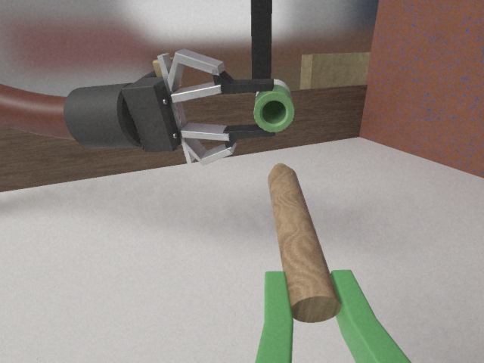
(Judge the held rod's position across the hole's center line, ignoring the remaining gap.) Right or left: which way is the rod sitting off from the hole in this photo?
right

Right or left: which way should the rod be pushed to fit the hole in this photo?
It should be pushed to the left.

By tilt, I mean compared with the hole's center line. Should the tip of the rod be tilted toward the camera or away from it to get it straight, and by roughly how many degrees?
Away from the camera, 2°

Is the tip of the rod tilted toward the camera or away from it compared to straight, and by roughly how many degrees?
Toward the camera, 2°

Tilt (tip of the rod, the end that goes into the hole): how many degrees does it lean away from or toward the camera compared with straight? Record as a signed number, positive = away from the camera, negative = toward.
-2°

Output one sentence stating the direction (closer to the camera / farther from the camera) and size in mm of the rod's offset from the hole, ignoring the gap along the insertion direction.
The rod is 22.9 mm farther from the camera.

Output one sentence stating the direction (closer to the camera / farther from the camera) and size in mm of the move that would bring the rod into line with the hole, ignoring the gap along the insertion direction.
Move it 22.9 mm closer to the camera.

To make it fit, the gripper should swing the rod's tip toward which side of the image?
Right

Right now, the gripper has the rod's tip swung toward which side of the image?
Left
